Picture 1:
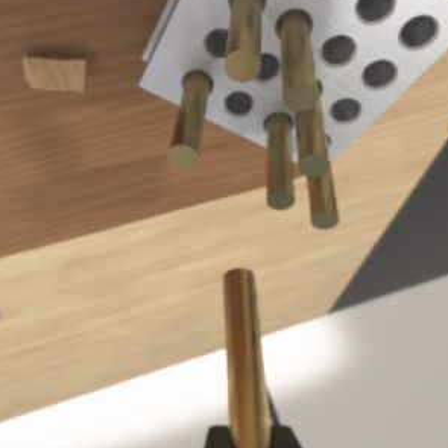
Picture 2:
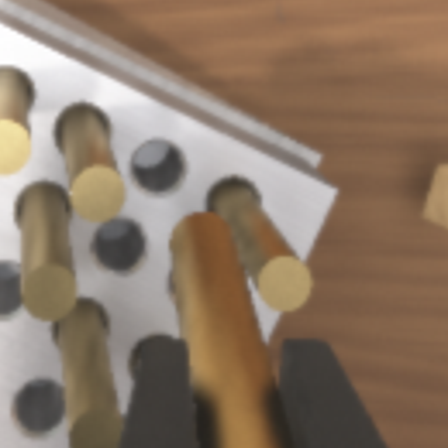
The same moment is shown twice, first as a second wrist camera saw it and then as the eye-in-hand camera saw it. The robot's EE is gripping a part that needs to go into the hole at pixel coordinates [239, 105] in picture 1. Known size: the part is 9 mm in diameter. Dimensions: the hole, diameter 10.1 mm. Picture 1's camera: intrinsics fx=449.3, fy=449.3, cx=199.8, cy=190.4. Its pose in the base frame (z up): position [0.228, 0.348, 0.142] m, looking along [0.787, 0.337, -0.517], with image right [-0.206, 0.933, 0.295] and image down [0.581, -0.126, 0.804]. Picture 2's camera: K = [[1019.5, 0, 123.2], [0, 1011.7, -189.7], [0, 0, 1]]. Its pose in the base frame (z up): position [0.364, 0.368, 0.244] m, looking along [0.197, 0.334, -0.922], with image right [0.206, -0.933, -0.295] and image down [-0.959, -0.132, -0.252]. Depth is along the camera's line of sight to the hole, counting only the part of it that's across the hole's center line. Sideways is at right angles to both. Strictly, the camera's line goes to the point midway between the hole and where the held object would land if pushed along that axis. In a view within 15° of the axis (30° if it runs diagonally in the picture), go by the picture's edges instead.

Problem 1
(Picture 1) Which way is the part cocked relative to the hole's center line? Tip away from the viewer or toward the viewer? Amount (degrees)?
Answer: 1.1° away

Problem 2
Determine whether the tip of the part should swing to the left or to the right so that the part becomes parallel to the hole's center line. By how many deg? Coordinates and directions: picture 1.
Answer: 6.0° right

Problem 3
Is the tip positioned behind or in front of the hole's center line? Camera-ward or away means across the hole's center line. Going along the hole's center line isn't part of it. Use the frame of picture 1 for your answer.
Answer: behind

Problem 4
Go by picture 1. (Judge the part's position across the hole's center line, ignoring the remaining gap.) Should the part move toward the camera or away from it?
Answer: toward
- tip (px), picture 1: (238, 277)
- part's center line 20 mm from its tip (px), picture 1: (243, 346)
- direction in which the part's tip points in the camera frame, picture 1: [0.00, -0.70, 0.72]
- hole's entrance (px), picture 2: (158, 168)
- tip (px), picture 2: (202, 244)
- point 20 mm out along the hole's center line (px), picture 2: (173, 200)
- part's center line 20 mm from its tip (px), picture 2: (216, 312)
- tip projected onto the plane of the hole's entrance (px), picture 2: (140, 120)
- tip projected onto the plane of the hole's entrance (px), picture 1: (246, 126)
